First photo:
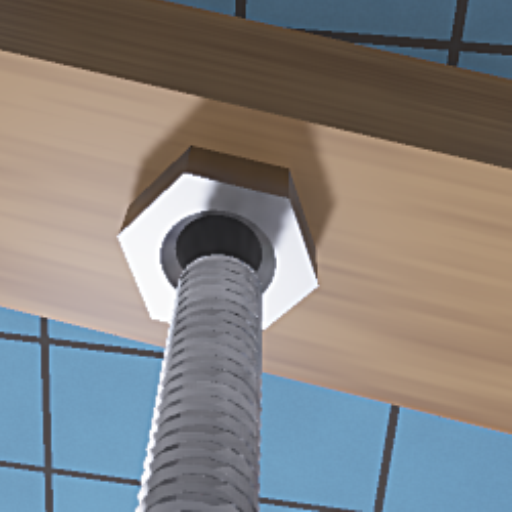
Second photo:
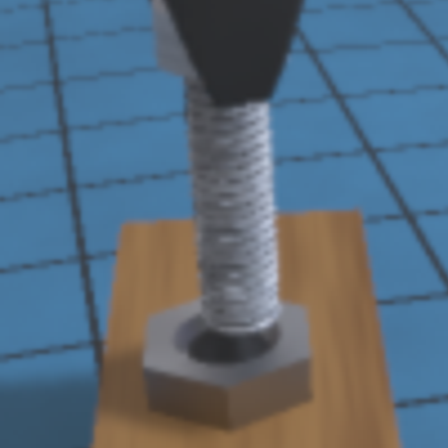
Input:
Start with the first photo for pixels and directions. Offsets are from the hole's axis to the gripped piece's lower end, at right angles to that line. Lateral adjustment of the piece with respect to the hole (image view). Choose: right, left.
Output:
Left
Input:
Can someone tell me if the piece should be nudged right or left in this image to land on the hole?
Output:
It should be nudged left.
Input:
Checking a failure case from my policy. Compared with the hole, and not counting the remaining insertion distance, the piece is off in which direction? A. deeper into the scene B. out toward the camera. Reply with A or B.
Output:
A
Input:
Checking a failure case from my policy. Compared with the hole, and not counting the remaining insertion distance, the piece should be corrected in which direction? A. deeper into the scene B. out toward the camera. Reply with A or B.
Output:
B
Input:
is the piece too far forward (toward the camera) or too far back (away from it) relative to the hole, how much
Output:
too far back, 2.3 mm
